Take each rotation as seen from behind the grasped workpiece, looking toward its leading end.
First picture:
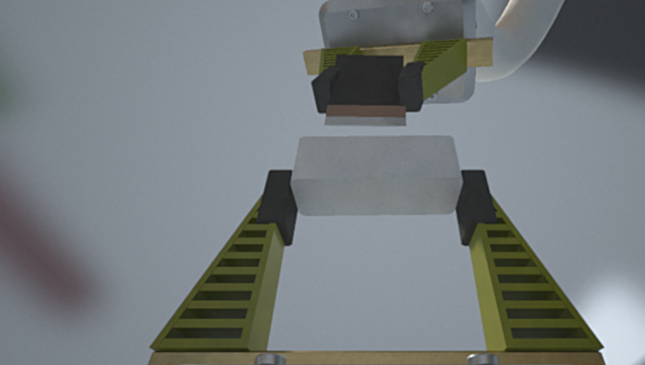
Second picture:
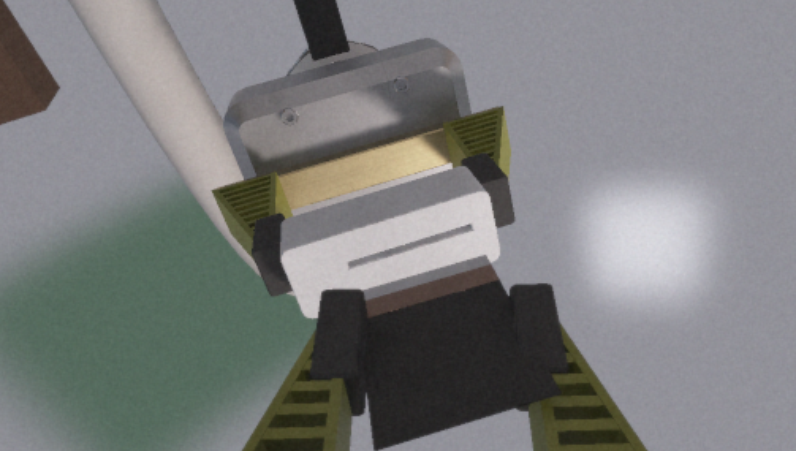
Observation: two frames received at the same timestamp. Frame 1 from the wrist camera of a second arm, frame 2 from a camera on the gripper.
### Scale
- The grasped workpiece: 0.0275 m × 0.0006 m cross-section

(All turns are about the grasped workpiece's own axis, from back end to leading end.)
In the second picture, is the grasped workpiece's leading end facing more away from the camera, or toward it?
away
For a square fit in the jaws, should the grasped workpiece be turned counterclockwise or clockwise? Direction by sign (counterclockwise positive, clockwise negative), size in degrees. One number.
-11
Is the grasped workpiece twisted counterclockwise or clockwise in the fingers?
counterclockwise
